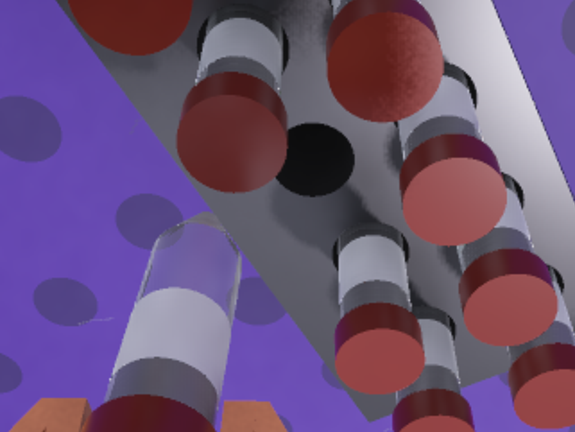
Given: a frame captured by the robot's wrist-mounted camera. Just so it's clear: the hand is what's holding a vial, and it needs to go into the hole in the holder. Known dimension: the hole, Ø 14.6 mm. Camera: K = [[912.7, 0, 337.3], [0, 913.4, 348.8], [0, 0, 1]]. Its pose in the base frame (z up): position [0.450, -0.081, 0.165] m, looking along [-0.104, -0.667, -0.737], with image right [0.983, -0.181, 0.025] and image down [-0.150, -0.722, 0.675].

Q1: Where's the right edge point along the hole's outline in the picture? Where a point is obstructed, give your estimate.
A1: [354, 164]
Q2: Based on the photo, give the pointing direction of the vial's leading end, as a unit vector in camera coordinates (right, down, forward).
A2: [0.01, -0.62, 0.78]
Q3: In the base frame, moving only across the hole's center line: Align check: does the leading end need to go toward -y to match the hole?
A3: yes
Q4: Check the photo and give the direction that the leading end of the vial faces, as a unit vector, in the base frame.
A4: [0.03, -0.07, -1.00]
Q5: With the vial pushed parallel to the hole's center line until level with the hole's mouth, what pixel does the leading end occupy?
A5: [220, 126]
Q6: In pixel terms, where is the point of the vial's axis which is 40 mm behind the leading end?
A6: [161, 405]
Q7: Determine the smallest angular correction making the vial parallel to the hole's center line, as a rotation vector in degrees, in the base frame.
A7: [4, 1, 0]
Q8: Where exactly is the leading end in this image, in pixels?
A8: [207, 220]
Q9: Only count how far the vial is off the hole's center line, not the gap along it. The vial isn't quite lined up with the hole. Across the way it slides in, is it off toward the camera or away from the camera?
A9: toward
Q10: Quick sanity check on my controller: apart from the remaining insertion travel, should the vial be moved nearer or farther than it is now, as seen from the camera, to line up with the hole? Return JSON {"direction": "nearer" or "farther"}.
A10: {"direction": "farther"}
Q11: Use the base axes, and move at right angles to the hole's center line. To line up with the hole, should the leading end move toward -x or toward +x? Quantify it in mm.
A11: +x, 13.8 mm
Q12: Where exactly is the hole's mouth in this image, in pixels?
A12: [312, 160]
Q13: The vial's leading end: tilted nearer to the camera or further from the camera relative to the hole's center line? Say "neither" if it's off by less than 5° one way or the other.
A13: neither
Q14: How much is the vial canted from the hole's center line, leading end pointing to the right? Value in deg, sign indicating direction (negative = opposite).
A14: 2.6
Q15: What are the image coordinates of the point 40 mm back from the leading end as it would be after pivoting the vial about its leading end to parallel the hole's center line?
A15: [178, 423]
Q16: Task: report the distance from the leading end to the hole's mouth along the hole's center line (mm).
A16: 27.5 mm
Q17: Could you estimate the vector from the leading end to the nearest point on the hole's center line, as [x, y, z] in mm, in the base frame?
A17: [13.8, -9.4, 0.0]
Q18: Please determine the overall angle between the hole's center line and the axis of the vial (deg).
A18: 4.5°
